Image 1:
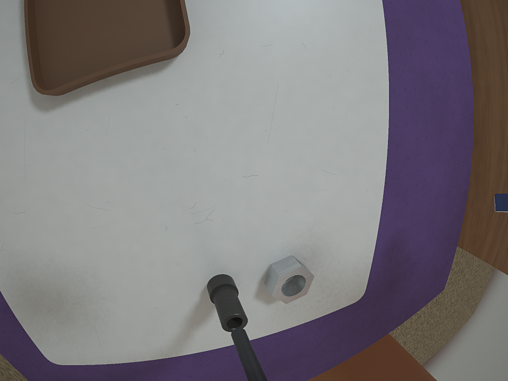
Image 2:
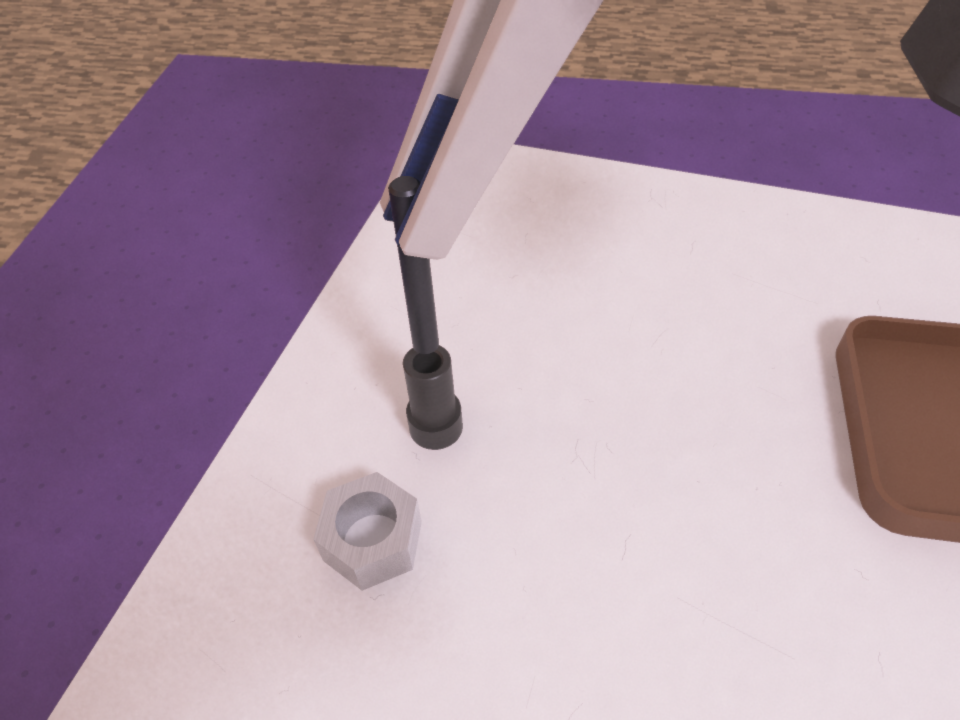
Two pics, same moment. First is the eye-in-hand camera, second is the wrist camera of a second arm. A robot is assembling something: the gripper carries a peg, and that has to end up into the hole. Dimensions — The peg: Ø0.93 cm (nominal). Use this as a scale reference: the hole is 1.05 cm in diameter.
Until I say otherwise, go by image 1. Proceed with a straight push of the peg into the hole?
Yes. It's lined up and straight, so slide it straight in.
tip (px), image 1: (237, 332)
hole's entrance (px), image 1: (235, 323)
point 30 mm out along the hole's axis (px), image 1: (249, 359)
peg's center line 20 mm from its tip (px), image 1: (247, 356)
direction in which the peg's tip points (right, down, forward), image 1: [-0.32, -0.29, 0.90]
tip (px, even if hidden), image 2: (426, 345)
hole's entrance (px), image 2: (426, 360)
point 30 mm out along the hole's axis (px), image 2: (418, 301)
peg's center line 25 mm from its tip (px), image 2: (419, 294)
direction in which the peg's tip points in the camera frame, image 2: [0.03, 0.64, 0.77]
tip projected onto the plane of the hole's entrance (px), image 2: (428, 360)
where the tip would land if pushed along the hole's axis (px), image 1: (234, 323)
